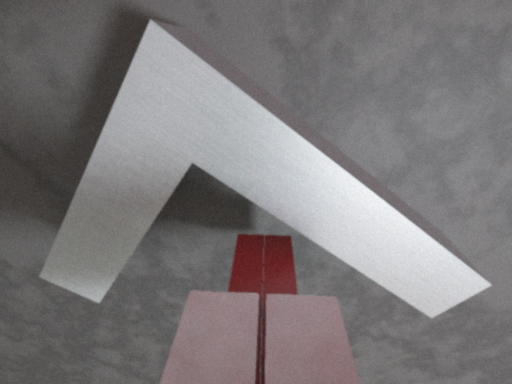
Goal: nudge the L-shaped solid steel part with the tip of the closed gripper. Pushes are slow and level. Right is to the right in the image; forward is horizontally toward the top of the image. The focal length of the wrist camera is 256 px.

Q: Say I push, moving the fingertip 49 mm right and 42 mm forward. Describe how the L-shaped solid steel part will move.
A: It slides, and turns counterclockwise by about 30° (seen from above).

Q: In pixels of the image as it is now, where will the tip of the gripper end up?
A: (405, 164)

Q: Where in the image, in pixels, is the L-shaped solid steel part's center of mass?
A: (245, 194)

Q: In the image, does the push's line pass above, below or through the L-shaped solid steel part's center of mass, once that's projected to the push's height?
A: Below it

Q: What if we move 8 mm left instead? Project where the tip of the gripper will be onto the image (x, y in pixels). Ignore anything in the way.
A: (245, 250)

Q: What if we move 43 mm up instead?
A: (261, 351)

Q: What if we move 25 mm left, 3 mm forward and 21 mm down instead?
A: (215, 217)
